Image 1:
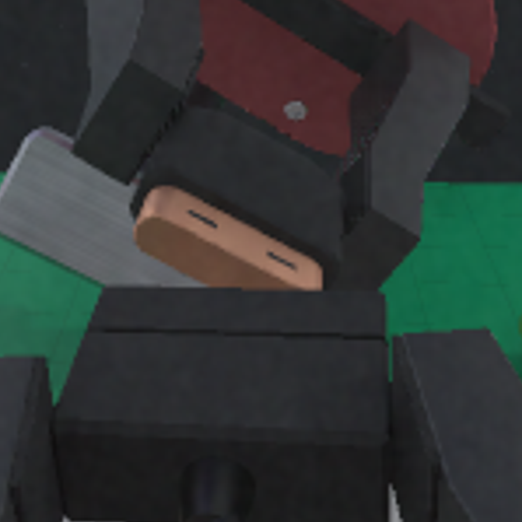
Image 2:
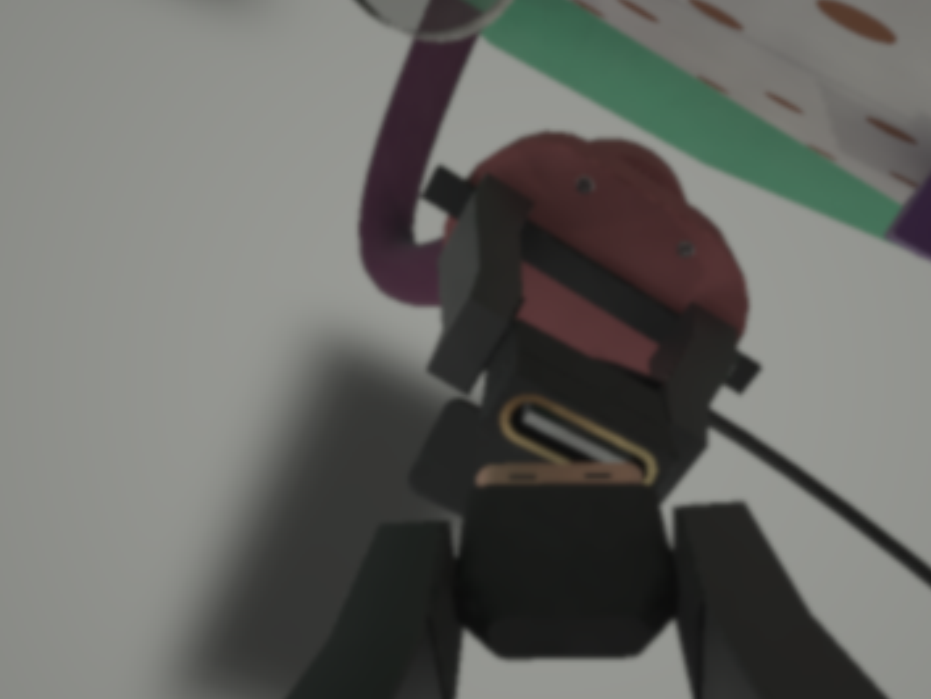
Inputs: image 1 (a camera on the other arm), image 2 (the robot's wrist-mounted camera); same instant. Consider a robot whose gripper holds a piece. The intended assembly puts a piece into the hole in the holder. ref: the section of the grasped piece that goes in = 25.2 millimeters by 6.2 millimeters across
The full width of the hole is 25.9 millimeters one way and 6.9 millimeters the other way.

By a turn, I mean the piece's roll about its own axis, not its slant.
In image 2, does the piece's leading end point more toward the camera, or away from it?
away
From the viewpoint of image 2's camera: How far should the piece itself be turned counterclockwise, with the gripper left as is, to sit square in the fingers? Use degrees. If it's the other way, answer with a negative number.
4
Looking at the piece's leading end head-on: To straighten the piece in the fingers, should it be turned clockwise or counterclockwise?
clockwise
